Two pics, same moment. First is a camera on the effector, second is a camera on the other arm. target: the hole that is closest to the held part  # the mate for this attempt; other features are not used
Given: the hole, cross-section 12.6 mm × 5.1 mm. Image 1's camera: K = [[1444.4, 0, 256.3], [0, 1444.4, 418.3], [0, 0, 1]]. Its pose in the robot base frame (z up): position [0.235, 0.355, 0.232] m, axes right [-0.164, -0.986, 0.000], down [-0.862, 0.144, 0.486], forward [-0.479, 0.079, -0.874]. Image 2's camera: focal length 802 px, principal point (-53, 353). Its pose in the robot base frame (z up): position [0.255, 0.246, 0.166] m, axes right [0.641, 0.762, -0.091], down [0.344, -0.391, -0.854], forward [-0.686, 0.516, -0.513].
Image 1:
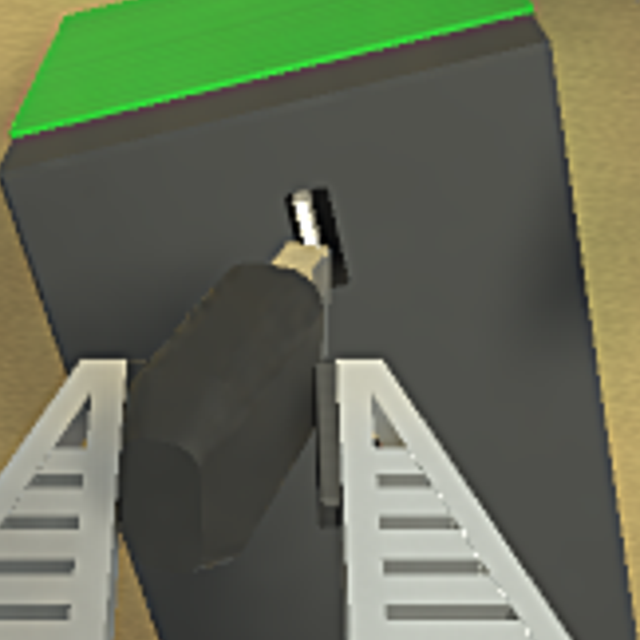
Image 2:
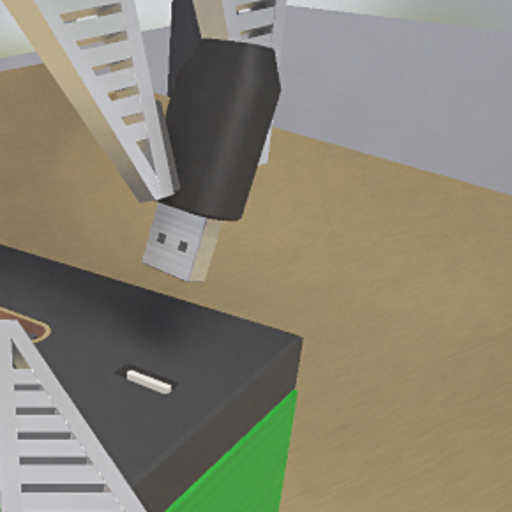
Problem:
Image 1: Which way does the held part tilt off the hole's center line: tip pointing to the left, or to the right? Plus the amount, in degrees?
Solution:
18° right

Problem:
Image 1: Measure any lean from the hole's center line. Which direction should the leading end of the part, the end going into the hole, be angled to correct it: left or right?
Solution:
left
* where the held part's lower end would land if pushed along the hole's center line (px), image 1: (301, 212)
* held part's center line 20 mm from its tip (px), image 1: (244, 389)
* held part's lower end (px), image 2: (172, 272)
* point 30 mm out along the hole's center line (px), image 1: (328, 355)
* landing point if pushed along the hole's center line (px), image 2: (165, 382)
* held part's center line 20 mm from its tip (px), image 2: (203, 163)

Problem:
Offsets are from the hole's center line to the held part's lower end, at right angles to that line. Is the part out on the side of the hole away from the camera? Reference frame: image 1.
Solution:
No

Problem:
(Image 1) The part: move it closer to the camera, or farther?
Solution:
Farther

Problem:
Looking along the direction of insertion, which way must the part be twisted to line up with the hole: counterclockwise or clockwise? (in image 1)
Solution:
counterclockwise

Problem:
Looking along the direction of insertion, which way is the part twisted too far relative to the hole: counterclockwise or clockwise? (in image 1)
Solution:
clockwise
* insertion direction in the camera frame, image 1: [0.00, -0.49, 0.87]
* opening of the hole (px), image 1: (317, 240)
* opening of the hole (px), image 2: (146, 378)
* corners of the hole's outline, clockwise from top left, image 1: (283, 195), (327, 185), (350, 284), (308, 293)
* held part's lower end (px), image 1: (308, 299)
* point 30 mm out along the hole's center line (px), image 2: (152, 240)

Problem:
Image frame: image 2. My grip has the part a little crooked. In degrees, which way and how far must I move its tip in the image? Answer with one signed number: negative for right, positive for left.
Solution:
-12°

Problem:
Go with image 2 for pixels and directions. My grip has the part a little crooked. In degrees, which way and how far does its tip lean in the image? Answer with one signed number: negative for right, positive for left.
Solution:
12°
